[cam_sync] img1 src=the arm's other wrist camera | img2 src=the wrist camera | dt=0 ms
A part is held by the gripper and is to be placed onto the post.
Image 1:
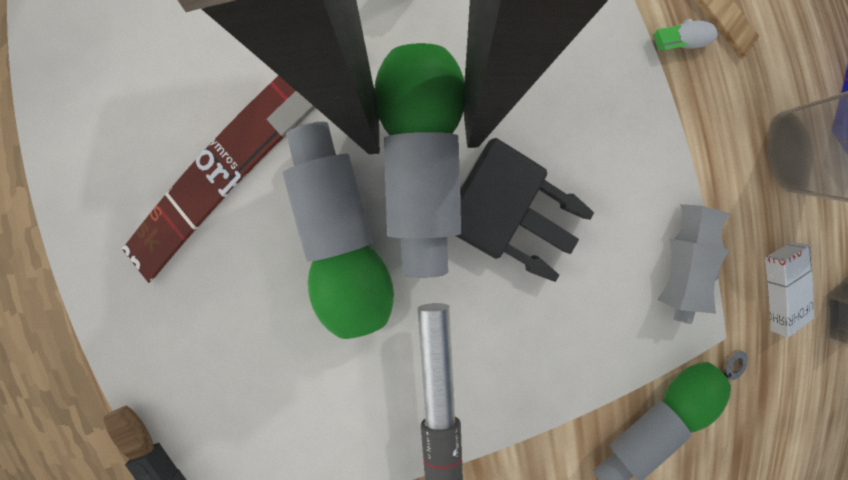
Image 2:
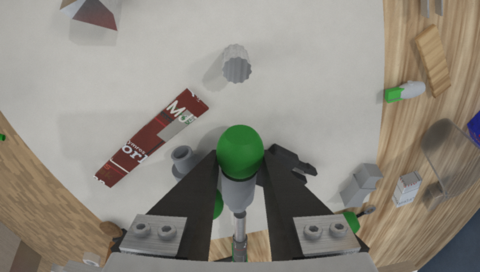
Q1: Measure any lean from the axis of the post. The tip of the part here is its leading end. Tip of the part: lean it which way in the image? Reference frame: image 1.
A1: Right

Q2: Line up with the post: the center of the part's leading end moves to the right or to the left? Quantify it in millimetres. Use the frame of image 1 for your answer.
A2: 2 mm right

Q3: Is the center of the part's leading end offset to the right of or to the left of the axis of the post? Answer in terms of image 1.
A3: Left

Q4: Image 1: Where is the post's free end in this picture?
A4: (433, 307)

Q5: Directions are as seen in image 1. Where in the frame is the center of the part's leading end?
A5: (425, 273)

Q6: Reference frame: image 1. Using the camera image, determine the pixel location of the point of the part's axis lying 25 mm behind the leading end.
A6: (422, 193)

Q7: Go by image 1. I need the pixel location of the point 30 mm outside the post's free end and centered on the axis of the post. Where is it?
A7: (427, 213)

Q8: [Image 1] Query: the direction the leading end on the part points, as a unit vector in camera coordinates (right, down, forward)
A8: [0.03, 0.99, 0.12]

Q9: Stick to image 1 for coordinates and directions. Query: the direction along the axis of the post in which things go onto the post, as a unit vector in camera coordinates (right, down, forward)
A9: [0.07, 0.99, 0.11]

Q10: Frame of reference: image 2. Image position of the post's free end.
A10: (239, 213)

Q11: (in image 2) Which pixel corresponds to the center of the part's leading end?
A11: (237, 205)

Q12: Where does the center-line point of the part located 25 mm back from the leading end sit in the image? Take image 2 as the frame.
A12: (238, 185)

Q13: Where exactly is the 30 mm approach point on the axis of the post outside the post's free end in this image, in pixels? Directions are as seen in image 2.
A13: (239, 190)

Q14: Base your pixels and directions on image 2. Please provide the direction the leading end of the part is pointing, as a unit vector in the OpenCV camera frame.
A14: [-0.03, 0.77, 0.64]

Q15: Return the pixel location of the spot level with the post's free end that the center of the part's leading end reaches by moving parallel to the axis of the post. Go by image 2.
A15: (237, 213)

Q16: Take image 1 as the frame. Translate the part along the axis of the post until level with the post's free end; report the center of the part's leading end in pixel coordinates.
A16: (427, 307)
